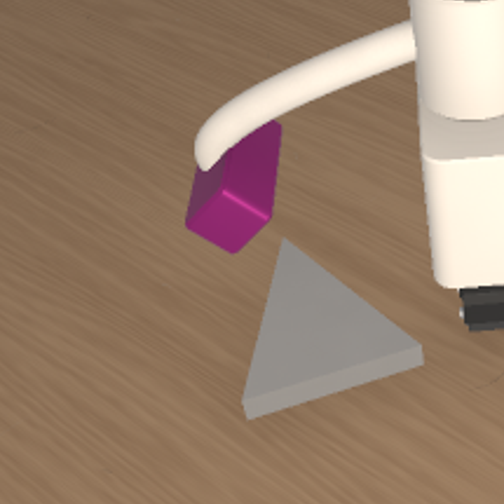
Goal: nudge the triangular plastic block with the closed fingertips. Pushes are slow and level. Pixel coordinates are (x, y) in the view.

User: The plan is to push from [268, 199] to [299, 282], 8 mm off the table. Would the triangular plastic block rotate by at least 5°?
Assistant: No.
